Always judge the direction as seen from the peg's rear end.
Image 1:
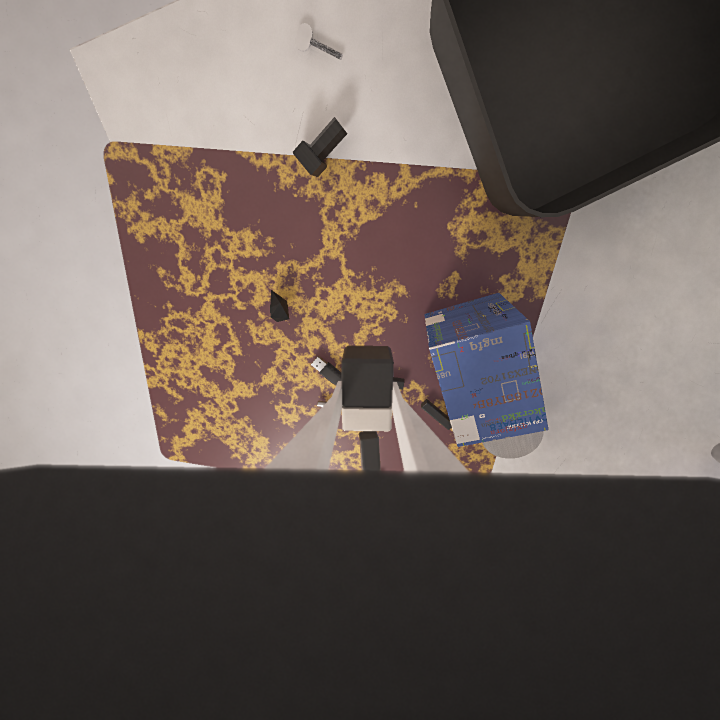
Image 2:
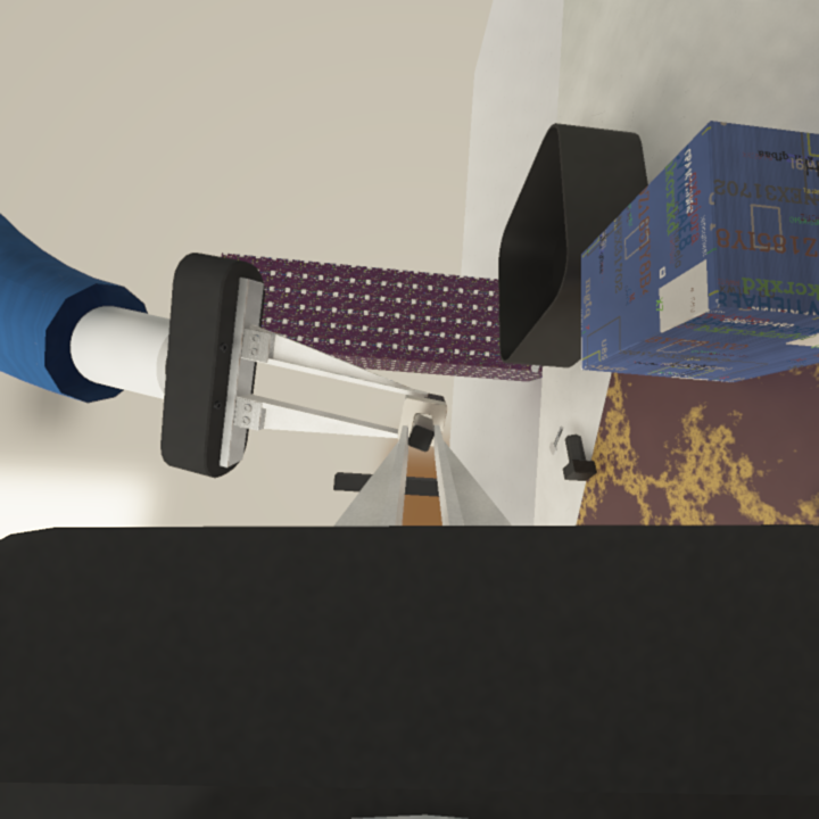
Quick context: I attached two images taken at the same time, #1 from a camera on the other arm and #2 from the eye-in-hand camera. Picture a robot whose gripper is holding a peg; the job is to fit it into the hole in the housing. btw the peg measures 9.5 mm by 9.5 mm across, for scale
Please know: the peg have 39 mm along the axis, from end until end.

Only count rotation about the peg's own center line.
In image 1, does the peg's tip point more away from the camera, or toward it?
Toward
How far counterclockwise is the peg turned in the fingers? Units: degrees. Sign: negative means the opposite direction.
-22
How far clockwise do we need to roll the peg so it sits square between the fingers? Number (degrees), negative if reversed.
-22
